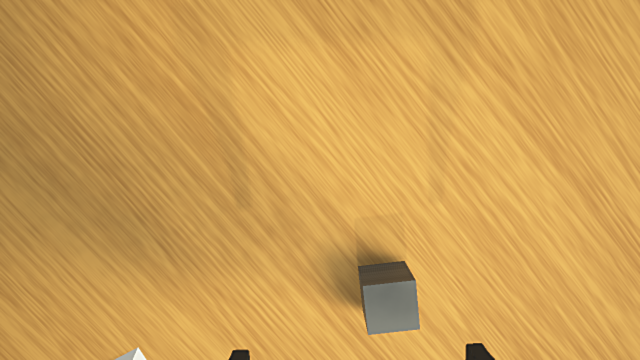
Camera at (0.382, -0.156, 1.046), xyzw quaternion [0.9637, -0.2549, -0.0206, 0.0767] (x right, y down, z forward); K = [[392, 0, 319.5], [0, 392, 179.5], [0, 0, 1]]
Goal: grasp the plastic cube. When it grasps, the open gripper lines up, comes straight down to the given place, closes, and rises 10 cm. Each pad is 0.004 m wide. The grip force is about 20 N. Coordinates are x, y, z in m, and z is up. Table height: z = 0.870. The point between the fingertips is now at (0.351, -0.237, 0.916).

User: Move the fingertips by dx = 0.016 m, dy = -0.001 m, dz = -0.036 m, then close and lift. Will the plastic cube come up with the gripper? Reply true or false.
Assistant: true

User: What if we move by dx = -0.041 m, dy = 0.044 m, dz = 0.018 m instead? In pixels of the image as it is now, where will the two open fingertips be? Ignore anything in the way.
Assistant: (52, 340) and (303, 333)

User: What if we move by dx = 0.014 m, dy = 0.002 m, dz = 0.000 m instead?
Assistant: (279, 335) and (496, 329)
